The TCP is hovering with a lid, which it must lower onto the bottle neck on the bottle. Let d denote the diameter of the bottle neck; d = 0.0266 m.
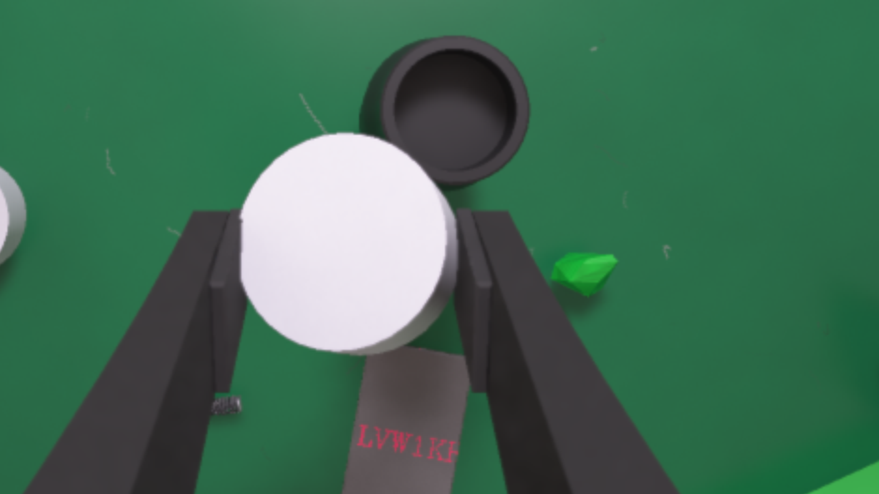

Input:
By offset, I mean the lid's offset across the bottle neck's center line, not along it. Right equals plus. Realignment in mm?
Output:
16.7 mm
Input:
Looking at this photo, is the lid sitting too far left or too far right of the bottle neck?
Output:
It's sitting too far left.
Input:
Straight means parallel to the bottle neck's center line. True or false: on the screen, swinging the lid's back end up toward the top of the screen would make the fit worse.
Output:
True
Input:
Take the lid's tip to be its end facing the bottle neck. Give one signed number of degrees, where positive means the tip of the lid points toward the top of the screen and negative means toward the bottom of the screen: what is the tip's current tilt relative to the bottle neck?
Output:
-14
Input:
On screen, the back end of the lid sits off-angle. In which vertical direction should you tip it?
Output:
Down
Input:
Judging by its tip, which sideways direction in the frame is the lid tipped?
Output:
Right
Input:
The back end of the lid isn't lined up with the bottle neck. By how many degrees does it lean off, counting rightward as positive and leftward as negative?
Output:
-14°
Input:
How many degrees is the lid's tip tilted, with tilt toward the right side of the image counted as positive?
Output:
14°
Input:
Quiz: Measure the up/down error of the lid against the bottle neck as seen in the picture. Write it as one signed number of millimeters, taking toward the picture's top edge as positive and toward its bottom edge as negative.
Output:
-23.8 mm
